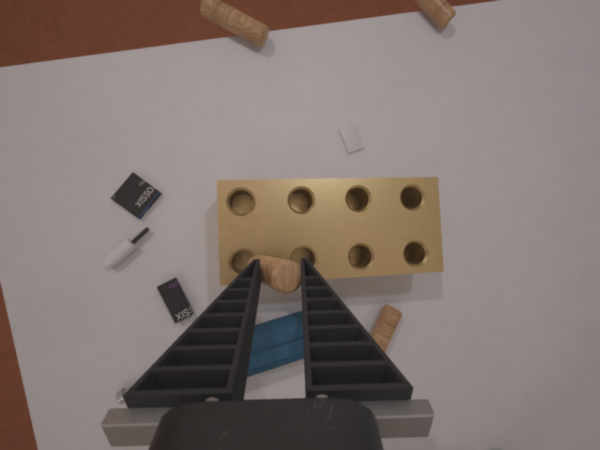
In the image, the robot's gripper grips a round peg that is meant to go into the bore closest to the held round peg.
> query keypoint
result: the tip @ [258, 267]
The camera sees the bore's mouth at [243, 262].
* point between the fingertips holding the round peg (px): [280, 269]
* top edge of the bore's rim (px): [243, 250]
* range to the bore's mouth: 23.6 cm
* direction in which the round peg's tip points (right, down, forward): [-0.39, 0.04, 0.92]
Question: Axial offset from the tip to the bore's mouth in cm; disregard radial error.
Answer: Unclear from nearly end-on: roughly 0.60 to 3.00 cm. A look from the side would help.
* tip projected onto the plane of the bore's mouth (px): [258, 265]
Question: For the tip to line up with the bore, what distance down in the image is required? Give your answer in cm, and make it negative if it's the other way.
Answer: -0.25
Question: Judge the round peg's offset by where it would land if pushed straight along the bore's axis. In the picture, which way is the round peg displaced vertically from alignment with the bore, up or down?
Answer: Down
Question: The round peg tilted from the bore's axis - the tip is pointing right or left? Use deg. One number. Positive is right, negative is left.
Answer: -15.4
